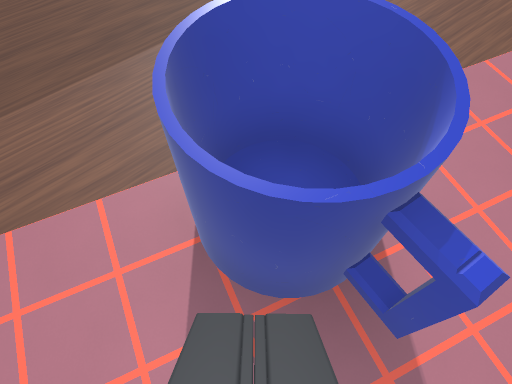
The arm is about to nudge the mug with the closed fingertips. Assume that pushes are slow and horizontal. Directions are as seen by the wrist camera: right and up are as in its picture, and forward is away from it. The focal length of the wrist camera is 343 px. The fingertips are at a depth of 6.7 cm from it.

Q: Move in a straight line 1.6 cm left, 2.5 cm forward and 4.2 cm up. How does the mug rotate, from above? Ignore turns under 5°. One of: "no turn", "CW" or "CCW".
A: CW

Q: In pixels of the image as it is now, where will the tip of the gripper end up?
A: (196, 158)

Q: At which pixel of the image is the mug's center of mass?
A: (300, 177)

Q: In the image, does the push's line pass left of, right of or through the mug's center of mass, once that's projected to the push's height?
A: Left of it
